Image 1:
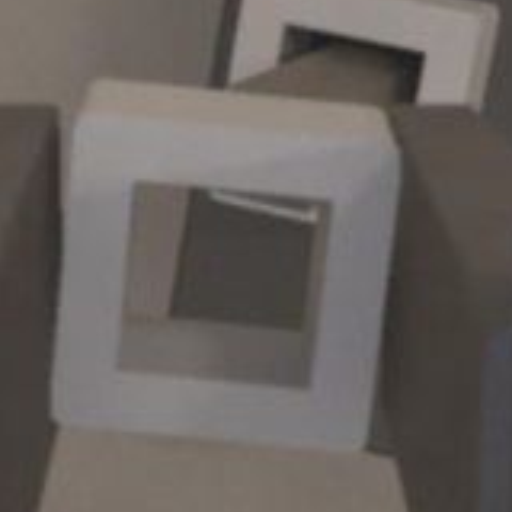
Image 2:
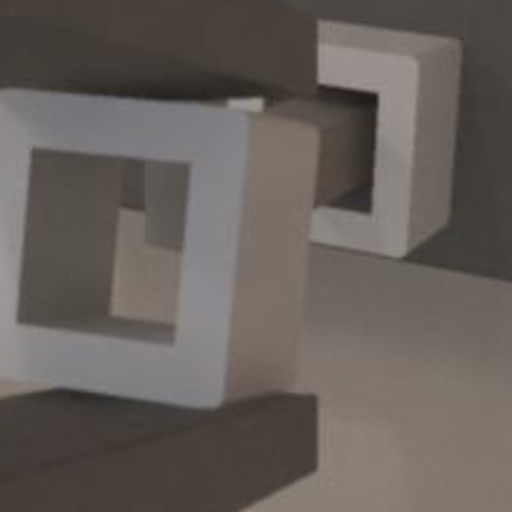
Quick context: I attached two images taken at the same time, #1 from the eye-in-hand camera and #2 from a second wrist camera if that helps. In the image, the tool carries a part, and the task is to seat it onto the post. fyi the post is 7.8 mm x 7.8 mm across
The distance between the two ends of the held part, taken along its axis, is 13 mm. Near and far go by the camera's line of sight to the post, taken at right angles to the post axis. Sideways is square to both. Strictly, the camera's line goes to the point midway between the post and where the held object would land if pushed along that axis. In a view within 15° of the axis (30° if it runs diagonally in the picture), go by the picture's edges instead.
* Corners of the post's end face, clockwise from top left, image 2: (145, 156), (228, 171), (225, 261), (144, 245)
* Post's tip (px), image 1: (265, 150)
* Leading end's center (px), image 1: (223, 236)
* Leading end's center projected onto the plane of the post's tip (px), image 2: (238, 218)
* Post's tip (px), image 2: (185, 208)
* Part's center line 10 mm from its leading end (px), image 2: (122, 245)
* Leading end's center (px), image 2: (188, 245)
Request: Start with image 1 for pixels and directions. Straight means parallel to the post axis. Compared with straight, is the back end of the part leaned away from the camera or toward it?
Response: Toward the camera
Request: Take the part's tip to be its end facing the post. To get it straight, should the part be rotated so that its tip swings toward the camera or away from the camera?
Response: Toward the camera
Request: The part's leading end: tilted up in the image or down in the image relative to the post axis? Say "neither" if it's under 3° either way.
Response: Up
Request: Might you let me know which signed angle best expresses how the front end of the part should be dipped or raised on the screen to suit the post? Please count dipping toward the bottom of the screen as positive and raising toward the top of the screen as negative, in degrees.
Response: +11°
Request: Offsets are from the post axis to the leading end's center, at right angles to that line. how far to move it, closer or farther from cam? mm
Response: closer, 3.4 mm
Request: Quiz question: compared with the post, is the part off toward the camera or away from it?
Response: Away from it
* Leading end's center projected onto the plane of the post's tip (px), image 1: (253, 216)
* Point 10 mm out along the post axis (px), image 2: (120, 240)
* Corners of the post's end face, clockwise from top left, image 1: (223, 87), (326, 109), (306, 214), (205, 190)
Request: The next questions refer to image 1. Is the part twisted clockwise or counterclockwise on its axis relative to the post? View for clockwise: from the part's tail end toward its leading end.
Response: Counterclockwise
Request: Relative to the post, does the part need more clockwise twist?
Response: Yes.
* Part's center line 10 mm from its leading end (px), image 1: (223, 274)
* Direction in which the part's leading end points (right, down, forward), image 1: [0.00, -0.23, 0.97]
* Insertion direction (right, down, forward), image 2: [0.34, -0.28, 0.90]
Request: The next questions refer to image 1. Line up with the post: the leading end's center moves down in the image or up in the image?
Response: Up
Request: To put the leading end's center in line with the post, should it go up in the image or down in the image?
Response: Up
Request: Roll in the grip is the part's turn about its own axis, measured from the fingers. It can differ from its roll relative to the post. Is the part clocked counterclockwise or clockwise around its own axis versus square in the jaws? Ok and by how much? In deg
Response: Clockwise, 6°
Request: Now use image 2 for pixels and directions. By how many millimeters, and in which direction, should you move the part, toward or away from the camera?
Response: 4.2 mm away from the camera
